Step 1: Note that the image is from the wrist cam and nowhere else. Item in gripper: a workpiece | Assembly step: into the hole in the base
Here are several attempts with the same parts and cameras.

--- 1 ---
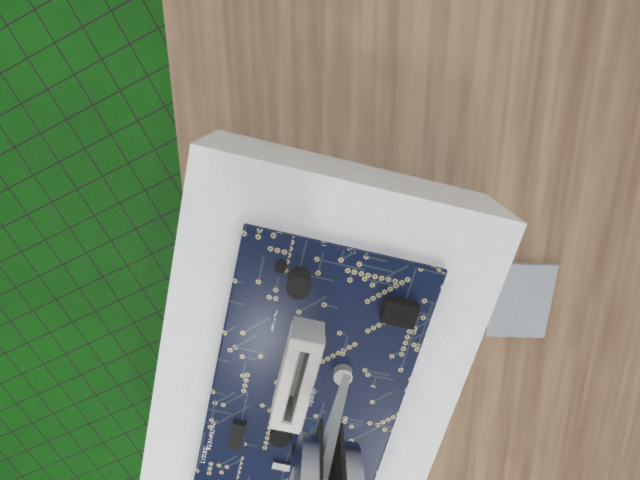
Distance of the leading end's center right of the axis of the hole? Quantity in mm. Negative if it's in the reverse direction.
12.2
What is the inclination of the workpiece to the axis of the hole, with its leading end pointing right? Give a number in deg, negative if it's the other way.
12
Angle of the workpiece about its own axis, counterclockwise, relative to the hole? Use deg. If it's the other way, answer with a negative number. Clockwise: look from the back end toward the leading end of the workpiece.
0
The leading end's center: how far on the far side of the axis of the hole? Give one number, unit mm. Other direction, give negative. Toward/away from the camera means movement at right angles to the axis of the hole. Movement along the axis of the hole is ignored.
2.5
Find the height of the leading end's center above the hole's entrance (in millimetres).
2.7

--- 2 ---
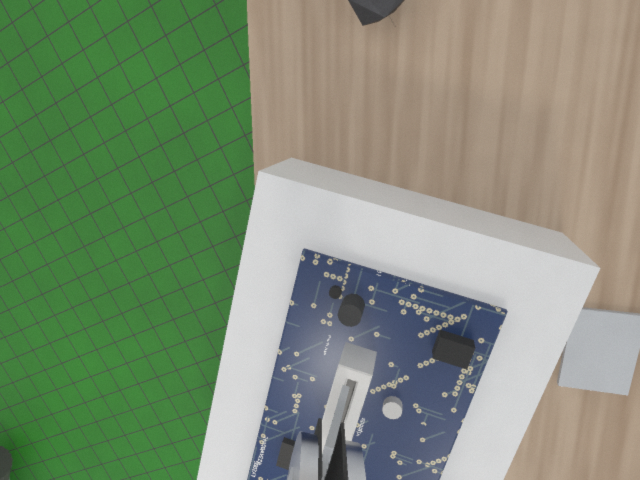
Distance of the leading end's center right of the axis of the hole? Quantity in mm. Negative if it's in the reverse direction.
-1.2
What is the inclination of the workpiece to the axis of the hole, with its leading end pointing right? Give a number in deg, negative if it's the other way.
0
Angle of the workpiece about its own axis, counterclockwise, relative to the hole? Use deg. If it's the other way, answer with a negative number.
0
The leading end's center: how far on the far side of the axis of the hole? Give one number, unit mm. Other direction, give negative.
1.5
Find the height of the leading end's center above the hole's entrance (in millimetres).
1.8

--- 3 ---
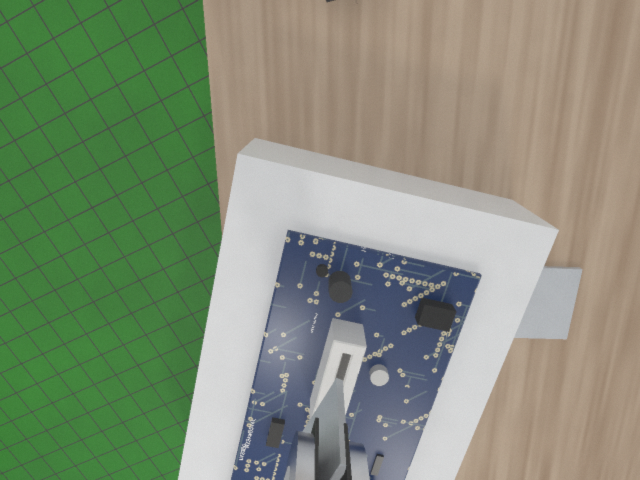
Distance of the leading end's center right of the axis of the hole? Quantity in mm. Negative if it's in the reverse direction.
-5.2
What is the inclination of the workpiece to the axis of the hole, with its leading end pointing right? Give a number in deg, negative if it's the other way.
0
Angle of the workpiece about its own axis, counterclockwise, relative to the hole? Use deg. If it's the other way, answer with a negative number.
-14
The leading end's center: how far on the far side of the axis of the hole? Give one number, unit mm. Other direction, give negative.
1.7
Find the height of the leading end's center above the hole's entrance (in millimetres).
7.4

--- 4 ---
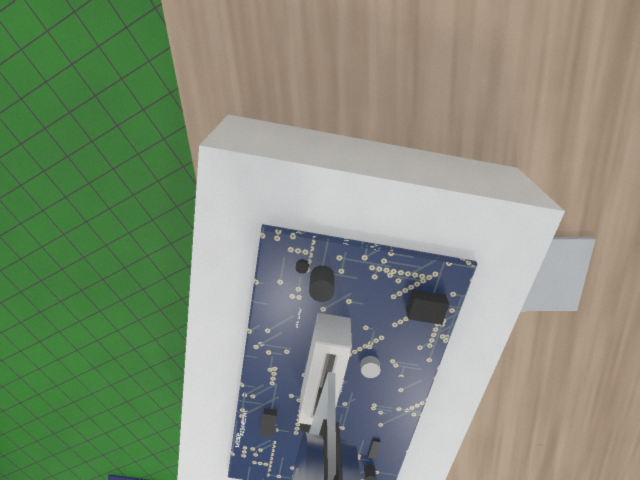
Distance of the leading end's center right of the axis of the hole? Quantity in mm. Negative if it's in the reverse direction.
-0.4
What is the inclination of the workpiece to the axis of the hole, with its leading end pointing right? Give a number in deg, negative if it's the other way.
0
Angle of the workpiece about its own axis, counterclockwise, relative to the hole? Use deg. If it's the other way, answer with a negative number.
-3
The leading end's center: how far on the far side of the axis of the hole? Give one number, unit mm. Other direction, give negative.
3.4
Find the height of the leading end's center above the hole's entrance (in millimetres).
2.6

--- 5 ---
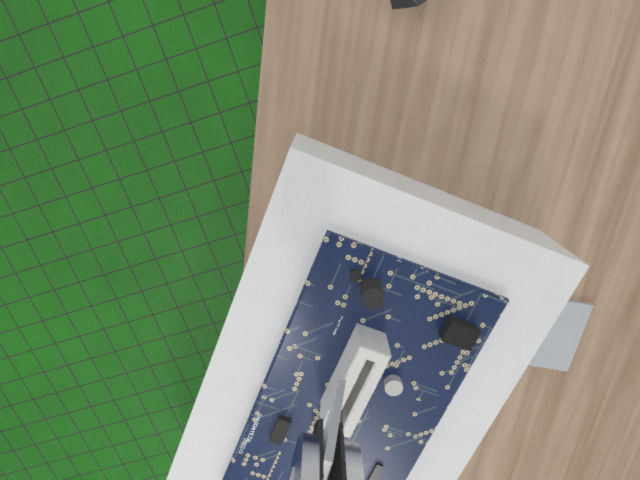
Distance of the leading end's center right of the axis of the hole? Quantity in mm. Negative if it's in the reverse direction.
-7.0
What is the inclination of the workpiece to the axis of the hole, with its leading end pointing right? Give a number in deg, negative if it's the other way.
8
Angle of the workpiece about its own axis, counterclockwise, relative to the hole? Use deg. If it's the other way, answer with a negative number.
8
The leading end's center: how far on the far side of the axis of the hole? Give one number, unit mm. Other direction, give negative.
0.8
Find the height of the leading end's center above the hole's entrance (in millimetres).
6.8

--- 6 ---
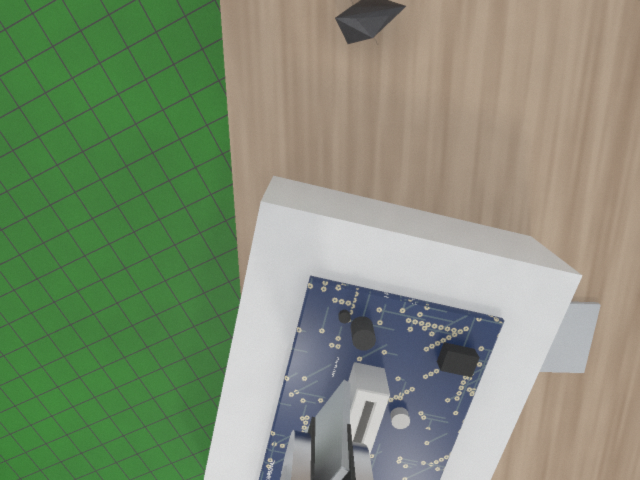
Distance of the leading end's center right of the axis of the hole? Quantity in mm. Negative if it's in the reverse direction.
-9.9
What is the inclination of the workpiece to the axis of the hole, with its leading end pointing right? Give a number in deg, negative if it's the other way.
4
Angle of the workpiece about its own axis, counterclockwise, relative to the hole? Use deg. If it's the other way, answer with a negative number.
-19
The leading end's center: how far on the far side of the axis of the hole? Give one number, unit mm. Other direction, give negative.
-11.9
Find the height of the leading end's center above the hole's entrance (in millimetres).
2.3
